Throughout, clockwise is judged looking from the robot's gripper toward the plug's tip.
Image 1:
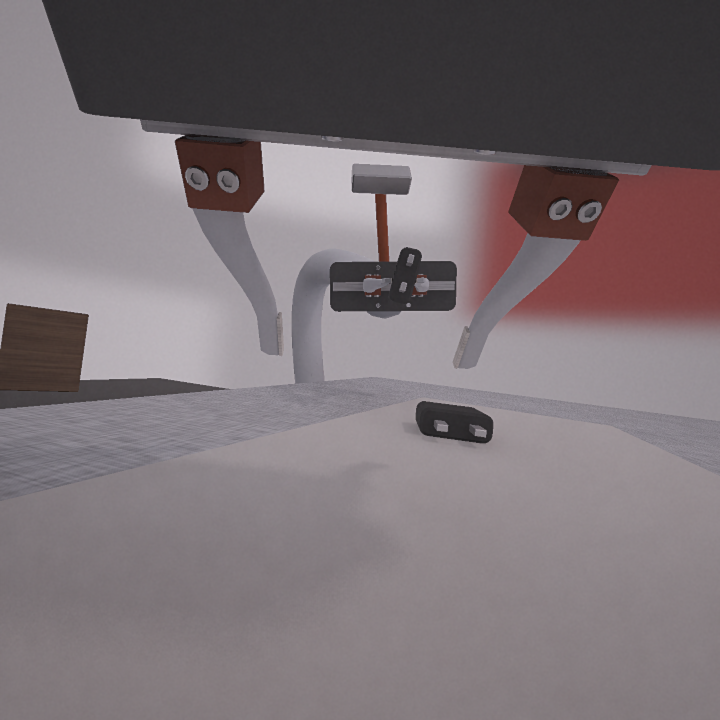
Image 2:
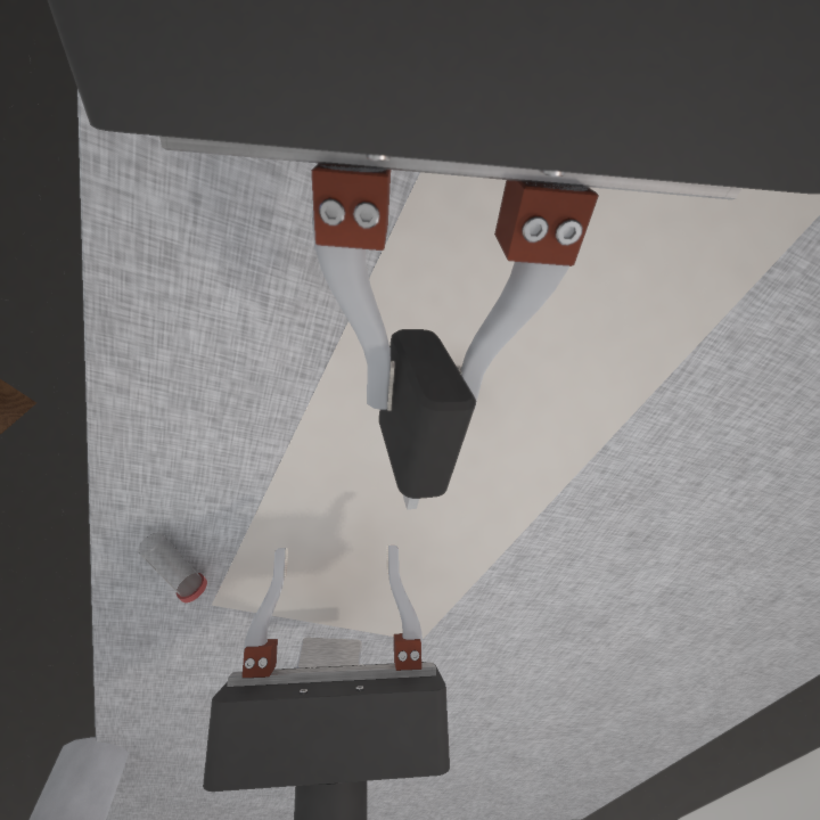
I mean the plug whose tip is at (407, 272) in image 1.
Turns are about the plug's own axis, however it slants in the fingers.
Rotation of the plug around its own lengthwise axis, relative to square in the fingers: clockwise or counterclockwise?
Counterclockwise
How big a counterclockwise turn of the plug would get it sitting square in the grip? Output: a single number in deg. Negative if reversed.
-15
